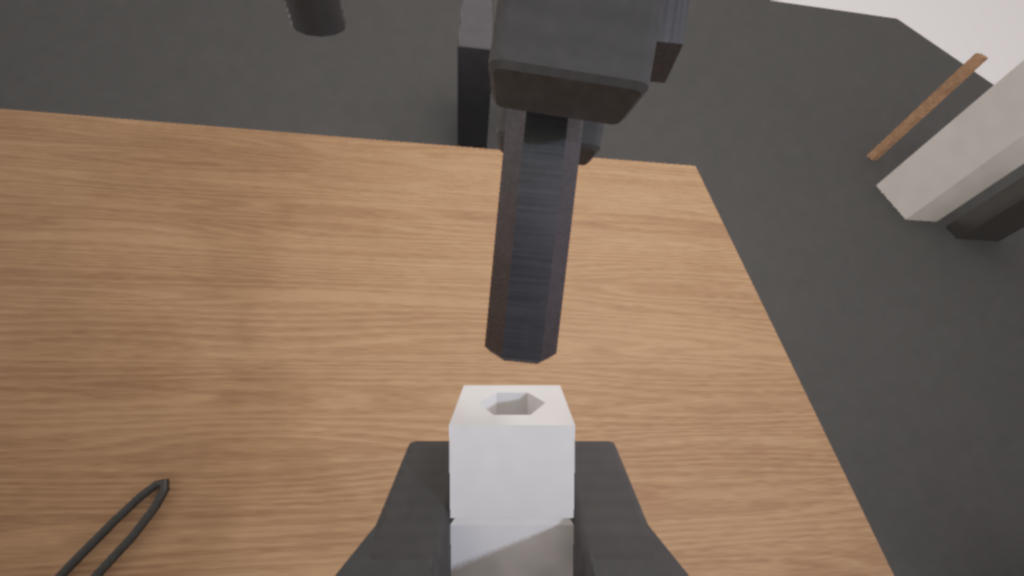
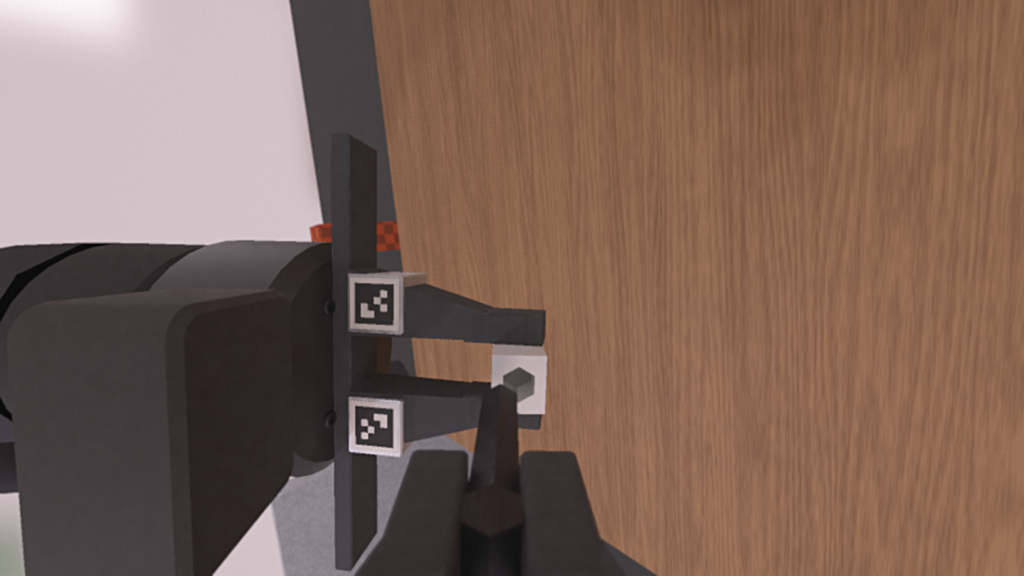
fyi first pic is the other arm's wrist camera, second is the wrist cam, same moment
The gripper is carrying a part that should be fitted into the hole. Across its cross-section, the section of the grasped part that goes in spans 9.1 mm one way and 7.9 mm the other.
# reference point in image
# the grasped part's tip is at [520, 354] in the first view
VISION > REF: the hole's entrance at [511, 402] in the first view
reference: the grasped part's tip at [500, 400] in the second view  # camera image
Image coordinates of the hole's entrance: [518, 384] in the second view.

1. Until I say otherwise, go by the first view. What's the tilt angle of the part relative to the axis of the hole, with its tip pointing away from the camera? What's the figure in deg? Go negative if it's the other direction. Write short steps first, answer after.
If it were straight, the part would be seen about 75° from end-on
It's seen about 74° from end-on
Its back end leans 75 - 74 = 1° nearer to the camera, so its tip points further from the camera
Answer: 1

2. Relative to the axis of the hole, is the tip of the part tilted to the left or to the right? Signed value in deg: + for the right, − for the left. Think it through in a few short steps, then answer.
Tip at [520, 354]
20 mm back along its center line: [537, 193]
If it were straight, that would be at [520, 193]
The difference has a component of 16.6 px to the right
At about 8.23 px/mm, that's 16.6 / 8.23 = 2.0 mm
Its back end leans asin(2.0 / 20) = 6° that way, so its tip points to the left
Answer: -6

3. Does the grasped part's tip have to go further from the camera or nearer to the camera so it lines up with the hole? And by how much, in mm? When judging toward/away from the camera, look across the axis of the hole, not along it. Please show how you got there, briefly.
The first view: tip at [520, 354], hole at [511, 402]
The second view: tip at [500, 400], hole at [518, 384]
Let g be the gap along the axis, d the offset away from the first view's camera, and s the offset to the right in the first view
s ≈ 1.1 mm
In the first view it looks 5.9 mm out along the axis: 0.93 g + 0.37 d = 5.9
In the second view it looks -4.9 mm across the axis (right is positive): 0.98 d - 0.19 s = -4.9
Solving: g = 8.2 mm, d = -4.8 mm
Answer: Further, 4.8 mm

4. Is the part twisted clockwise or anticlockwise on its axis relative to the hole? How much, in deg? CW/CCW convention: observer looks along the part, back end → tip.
0°
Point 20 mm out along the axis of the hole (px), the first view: [511, 260]
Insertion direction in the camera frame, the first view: [0.00, 1.00, 0.08]
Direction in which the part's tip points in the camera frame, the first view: [-0.10, 0.99, 0.11]
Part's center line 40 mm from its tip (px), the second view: [490, 546]
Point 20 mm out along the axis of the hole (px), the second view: [523, 417]
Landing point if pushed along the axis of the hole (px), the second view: [499, 388]
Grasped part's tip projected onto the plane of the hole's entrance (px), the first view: [520, 417]

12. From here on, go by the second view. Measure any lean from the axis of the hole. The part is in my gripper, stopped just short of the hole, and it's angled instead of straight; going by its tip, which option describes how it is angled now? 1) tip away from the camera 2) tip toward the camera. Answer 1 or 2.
2

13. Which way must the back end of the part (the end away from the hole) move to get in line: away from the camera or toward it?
Toward it
